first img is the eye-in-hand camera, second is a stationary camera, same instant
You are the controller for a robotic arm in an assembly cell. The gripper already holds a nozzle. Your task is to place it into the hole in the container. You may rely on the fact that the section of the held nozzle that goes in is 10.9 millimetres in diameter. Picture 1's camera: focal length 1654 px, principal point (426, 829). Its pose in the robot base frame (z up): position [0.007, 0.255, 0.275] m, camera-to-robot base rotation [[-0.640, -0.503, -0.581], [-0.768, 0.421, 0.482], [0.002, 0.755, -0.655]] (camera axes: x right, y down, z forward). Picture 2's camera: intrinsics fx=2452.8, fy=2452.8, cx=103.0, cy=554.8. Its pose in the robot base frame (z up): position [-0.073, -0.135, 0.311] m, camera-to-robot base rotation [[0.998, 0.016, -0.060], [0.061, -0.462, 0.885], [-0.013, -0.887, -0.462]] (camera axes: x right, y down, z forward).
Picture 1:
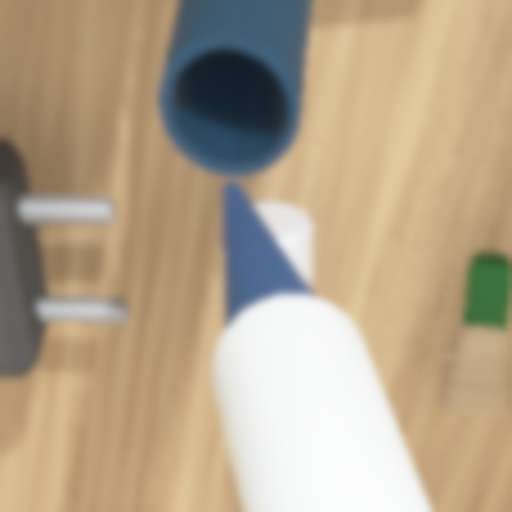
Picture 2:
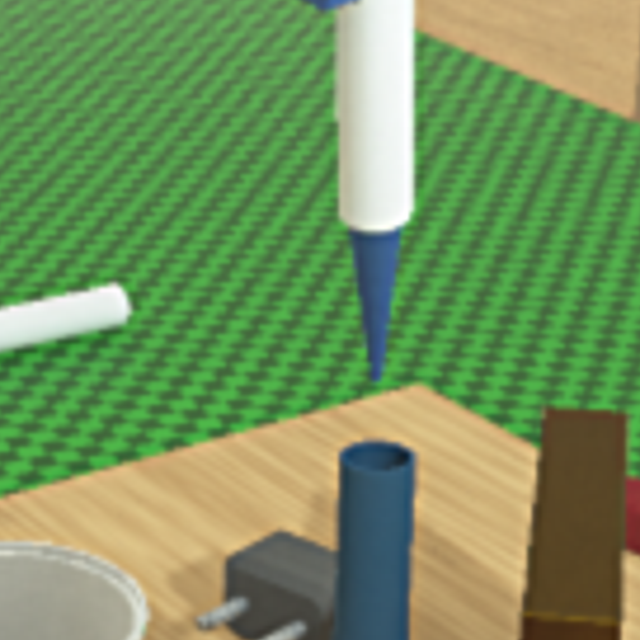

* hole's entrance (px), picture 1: (230, 108)
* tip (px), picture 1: (232, 191)
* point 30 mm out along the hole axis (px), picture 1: (207, 250)
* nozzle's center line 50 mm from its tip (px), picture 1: (307, 426)
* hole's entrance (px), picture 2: (378, 456)
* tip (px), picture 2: (376, 379)
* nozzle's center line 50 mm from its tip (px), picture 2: (374, 168)
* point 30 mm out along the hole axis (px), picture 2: (383, 321)
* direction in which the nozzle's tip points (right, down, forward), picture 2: [0.08, 0.76, 0.65]
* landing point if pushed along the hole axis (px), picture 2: (372, 458)
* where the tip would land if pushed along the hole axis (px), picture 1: (244, 109)
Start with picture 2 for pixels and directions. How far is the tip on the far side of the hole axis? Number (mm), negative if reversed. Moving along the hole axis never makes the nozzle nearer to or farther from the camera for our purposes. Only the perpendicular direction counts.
-1
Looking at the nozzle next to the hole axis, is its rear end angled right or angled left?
left
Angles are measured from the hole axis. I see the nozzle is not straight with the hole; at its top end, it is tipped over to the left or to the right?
It is tipped to the left.
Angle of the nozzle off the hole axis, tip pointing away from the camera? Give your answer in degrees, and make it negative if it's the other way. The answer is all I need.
13
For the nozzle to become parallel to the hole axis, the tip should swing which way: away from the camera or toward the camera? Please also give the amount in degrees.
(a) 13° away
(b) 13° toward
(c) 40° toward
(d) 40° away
b
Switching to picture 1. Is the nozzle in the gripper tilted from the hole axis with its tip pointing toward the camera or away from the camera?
away
